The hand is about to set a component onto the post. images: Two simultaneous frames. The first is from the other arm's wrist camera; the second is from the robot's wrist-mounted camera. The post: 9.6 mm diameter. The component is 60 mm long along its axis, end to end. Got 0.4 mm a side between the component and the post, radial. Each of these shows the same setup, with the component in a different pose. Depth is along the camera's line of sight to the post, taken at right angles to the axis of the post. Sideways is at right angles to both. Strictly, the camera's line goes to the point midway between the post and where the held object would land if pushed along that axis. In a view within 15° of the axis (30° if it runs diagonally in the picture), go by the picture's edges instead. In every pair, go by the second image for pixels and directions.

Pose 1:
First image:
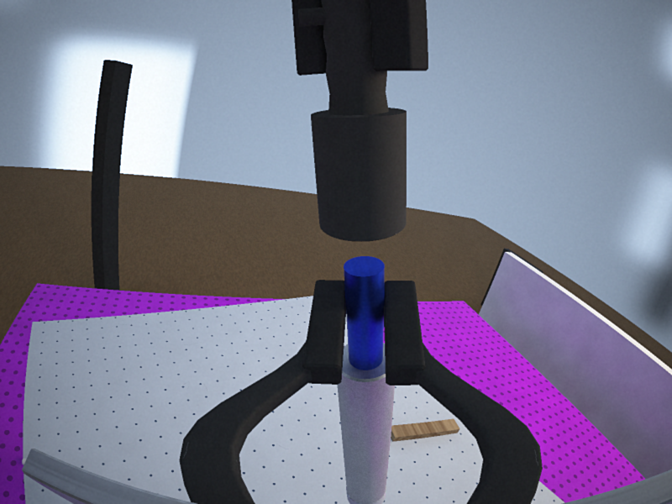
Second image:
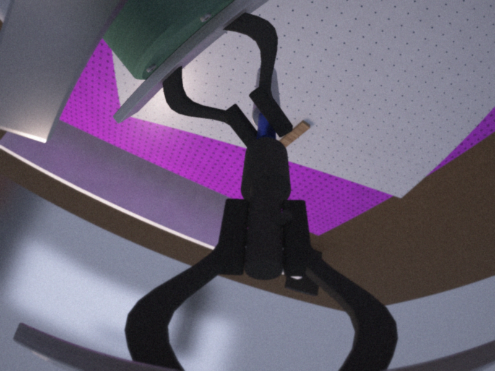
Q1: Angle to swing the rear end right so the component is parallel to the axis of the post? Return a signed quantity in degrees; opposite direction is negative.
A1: 0

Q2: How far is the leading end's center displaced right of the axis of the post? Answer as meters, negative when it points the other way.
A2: 0.0000

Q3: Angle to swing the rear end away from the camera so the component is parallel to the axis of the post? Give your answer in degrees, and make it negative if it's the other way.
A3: 0
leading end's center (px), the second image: (266, 155)
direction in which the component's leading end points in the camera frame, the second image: [0.06, -0.63, 0.77]

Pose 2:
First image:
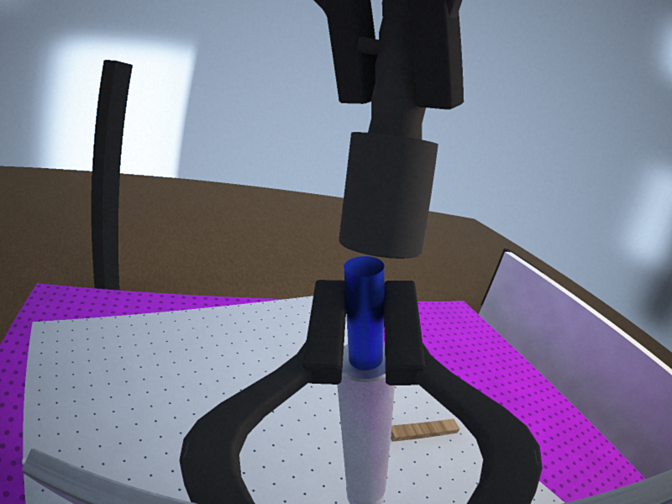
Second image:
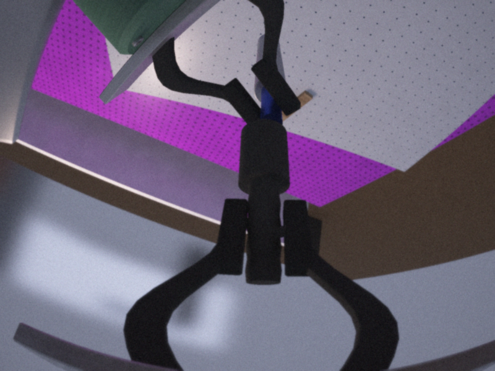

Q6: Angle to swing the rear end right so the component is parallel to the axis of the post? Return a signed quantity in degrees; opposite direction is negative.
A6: 0

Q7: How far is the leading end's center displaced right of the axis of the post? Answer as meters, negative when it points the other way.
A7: -0.0033

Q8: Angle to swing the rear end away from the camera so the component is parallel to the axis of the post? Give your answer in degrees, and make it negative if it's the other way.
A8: -16
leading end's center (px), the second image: (263, 133)
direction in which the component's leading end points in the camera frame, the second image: [0.03, -0.88, 0.47]

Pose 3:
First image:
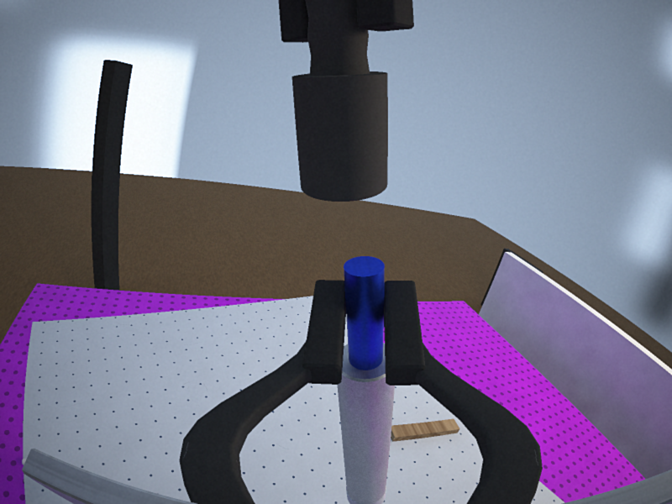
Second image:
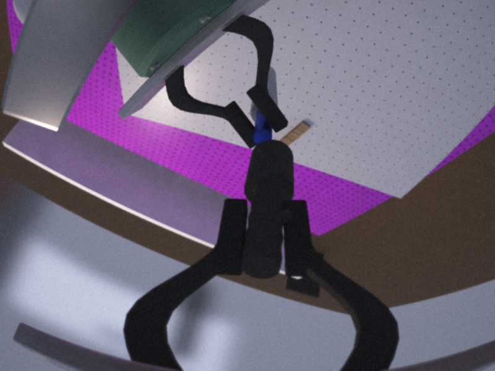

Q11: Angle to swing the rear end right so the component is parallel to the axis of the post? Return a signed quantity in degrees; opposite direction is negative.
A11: 3

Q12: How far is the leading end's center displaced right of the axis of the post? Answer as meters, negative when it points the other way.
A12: 0.0049

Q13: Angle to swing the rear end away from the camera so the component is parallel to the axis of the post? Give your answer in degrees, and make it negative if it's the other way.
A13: 2
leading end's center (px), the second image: (272, 157)
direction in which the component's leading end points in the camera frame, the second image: [0.12, -0.60, 0.79]

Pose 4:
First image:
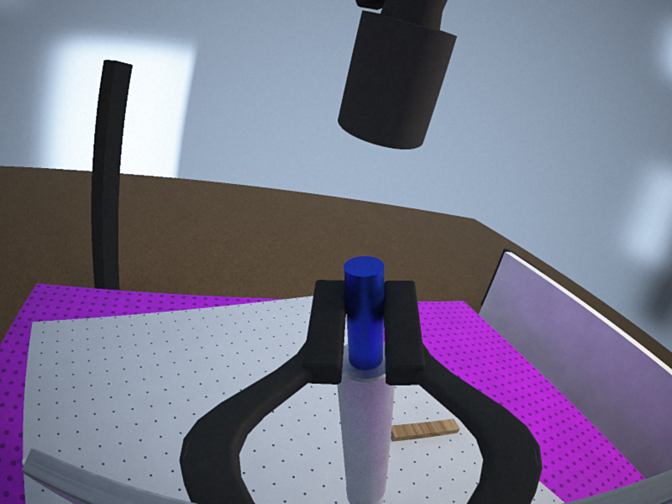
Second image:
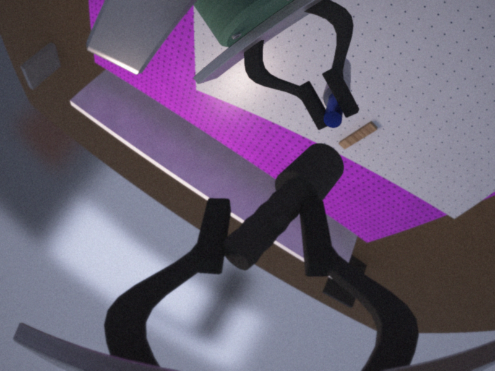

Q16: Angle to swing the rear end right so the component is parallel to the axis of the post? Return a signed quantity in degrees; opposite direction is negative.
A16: 19

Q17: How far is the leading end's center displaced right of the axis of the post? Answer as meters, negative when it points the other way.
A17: -0.0002

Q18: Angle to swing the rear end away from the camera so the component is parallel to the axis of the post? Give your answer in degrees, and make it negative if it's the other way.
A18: -1
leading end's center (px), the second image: (324, 162)
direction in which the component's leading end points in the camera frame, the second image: [0.62, -0.52, 0.58]

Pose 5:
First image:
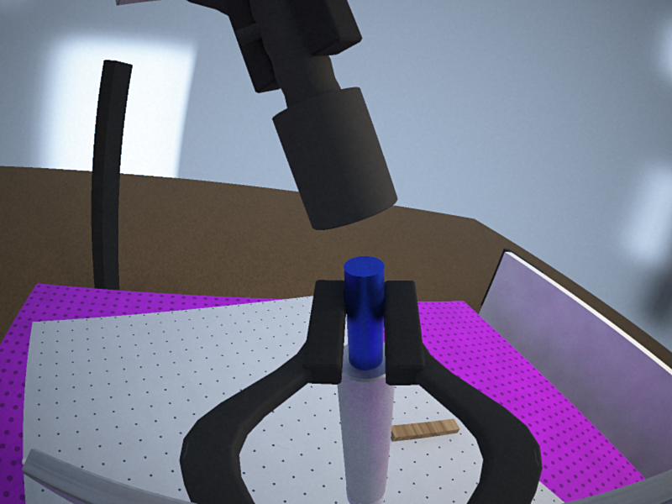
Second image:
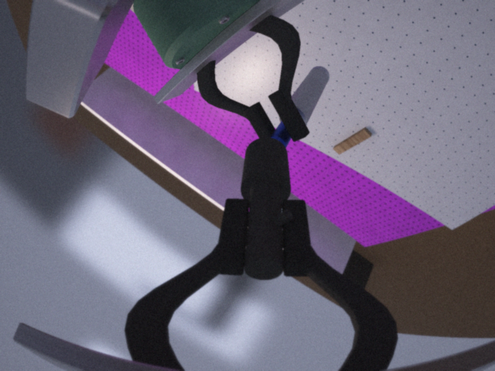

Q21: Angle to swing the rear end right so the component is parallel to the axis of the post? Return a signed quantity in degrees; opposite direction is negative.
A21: -17

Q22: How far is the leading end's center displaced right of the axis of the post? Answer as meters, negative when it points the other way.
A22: -0.0015

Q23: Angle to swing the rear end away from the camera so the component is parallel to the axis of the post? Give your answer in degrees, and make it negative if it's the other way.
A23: 11
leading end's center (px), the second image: (266, 155)
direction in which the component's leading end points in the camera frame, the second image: [0.06, -0.63, 0.77]
